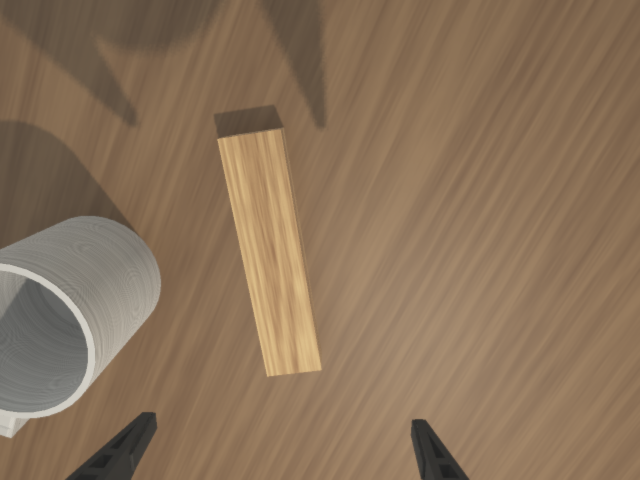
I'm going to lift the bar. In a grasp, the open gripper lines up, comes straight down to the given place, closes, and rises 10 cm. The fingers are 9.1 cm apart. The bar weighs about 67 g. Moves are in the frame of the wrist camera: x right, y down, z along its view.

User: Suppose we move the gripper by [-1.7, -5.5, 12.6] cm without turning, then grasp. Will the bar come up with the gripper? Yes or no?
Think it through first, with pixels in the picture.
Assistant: Open fingertips: [200, 255] and [344, 258]
Their height above the table: 1.1 cm
Way in: clear.
The fingers overlap it by 0.9 cm from their tips.
Width at the pads: 3.7 cm
Once gripped, the pads press on it about 10° from head-on.
Weight: about 67 g
Center of mass: [275, 257], 0.2 cm horizontally from the middle of where it's gripped
The pads can hold that.
Answer: Yes

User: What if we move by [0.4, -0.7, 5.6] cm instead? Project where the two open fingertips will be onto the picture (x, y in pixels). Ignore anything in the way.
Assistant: [207, 360] and [396, 364]

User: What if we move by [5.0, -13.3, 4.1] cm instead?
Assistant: [299, 87] and [504, 89]

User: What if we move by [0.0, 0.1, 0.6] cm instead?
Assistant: [162, 416] and [407, 422]

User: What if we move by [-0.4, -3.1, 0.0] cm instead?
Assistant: [146, 334] and [400, 339]

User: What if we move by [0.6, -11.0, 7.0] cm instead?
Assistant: [216, 151] and [395, 153]

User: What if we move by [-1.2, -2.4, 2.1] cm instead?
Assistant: [145, 340] and [370, 345]
